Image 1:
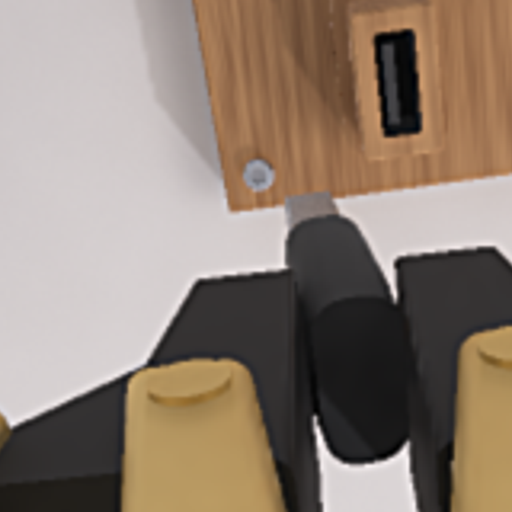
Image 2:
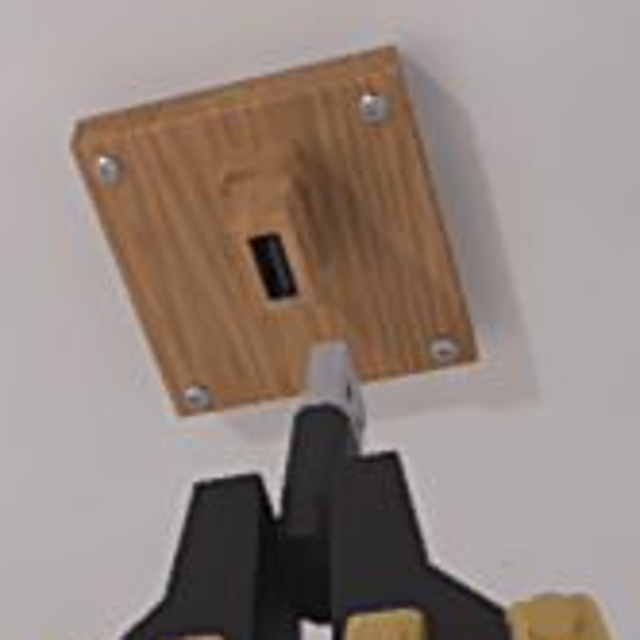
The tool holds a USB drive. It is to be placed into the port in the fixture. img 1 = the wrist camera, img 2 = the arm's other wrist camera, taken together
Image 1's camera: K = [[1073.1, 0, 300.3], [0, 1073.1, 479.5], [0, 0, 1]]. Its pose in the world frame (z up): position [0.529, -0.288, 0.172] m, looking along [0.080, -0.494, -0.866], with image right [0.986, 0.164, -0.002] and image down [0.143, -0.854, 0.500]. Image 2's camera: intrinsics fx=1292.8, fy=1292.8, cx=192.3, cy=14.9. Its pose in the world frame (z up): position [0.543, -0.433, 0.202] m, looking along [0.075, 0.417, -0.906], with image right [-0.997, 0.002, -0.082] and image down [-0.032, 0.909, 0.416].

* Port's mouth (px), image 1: (398,84)
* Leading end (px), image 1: (313,253)
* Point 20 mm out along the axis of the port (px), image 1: (412,117)
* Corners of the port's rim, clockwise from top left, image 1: (372,33), (414,27), (423,133), (382,139)
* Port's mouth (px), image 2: (273,267)
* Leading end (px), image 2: (339,378)
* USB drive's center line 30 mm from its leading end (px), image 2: (317,568)
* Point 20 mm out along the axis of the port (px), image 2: (269,348)
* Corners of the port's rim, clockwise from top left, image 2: (246,238), (278,231), (299,295), (268,302)
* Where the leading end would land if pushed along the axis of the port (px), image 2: (334,212)
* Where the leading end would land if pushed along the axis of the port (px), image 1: (311,159)
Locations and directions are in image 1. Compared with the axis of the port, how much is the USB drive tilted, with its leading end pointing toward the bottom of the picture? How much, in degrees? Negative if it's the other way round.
1
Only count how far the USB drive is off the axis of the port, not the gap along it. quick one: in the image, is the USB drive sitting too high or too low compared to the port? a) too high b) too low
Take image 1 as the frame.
b
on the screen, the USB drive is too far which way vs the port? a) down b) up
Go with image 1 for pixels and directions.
a
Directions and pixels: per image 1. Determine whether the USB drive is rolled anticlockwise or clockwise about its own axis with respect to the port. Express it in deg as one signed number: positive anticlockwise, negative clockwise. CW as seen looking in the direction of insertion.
-1
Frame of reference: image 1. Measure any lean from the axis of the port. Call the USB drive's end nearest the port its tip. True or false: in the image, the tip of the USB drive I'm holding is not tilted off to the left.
False
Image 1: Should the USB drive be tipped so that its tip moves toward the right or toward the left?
Its tip should move toward the right.
